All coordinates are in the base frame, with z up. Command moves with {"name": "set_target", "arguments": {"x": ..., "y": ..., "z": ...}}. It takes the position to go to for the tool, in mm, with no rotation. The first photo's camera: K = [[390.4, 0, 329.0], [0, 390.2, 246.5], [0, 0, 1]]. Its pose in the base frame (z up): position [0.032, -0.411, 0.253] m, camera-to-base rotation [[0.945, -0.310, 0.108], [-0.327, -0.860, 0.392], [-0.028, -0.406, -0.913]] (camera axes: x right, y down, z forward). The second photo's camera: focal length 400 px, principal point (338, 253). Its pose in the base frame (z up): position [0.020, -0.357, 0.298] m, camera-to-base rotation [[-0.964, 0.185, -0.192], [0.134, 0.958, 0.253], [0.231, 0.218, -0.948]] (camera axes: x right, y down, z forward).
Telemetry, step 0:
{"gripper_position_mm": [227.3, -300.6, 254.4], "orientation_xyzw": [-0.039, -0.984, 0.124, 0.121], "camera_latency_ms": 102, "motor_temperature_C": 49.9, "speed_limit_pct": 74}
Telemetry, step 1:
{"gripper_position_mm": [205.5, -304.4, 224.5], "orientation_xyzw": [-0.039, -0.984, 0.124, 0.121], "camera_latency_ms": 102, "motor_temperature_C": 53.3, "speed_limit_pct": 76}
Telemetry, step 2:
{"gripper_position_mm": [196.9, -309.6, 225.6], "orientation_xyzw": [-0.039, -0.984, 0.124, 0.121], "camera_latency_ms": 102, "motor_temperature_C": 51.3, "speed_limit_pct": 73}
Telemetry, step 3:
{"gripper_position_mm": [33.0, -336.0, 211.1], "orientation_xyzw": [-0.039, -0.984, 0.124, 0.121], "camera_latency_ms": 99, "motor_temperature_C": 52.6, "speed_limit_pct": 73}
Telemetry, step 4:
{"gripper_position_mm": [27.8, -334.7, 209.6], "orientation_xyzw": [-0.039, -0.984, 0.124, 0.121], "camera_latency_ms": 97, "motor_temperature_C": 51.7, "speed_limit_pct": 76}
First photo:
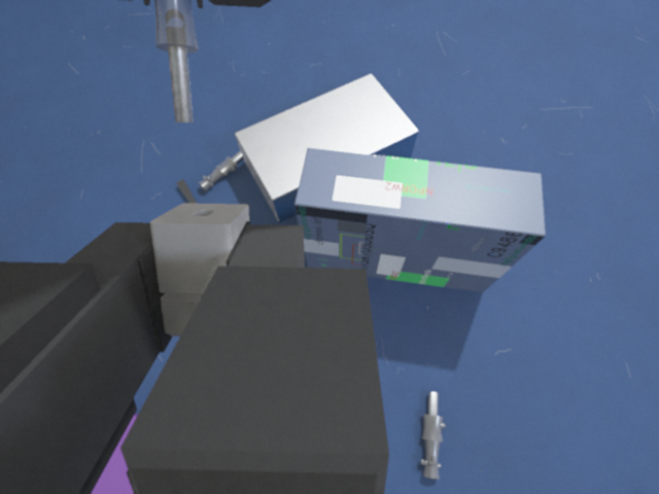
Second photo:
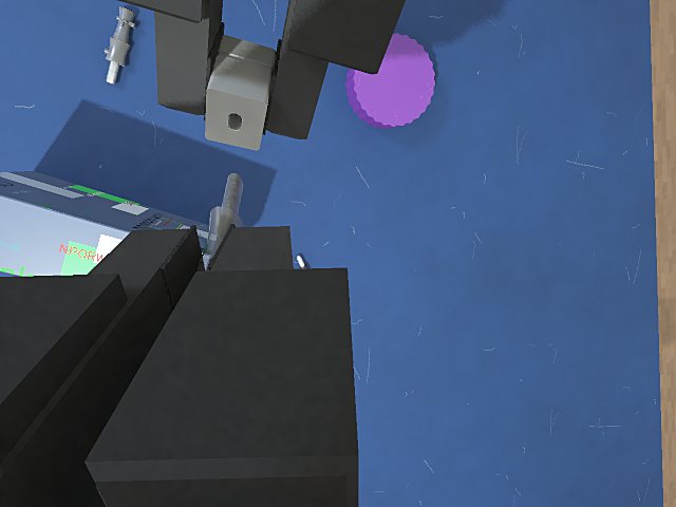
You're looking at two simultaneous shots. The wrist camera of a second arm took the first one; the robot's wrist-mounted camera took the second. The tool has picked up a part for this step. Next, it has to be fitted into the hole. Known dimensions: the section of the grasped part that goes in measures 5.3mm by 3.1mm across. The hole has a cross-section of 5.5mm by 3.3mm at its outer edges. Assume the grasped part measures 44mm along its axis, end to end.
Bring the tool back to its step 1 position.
{"name": "set_target", "arguments": {"x": 205.5, "y": -304.4, "z": 224.5}}

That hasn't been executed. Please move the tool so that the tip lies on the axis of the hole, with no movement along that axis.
{"name": "set_target", "arguments": {"x": 30.1, "y": -337.2, "z": 211.2}}

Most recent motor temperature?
51.7 C
